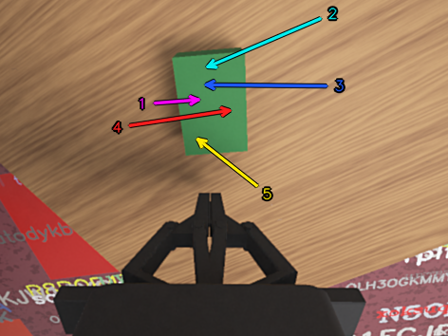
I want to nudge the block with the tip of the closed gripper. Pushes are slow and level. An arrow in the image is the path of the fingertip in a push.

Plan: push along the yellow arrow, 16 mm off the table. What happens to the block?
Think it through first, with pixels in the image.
The push goes from (256, 185) to (198, 139).
In the image, it goes mostly left.
The center of mass is at (212, 102).
The push's line passes below the center of mass.
Pushing left, below the center of mass, turns it clockwise.
Answer: It slides, and turns clockwise by about 15° (seen from above).
